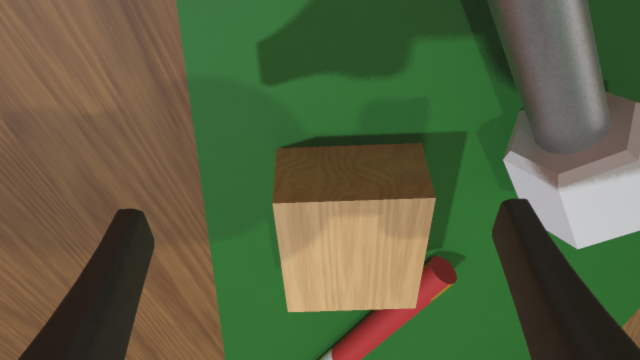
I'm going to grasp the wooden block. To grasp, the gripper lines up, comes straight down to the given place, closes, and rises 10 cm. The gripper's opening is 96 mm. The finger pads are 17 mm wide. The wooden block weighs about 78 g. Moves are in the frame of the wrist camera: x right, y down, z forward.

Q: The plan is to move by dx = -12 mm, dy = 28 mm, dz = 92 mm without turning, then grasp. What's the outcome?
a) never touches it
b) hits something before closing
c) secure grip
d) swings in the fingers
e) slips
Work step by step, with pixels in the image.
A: Open fingertips: (191, 268) and (399, 262)
Their height above the table: 15 mm
Way in: a finger hits the wooden block at (417, 282).
Answer: b
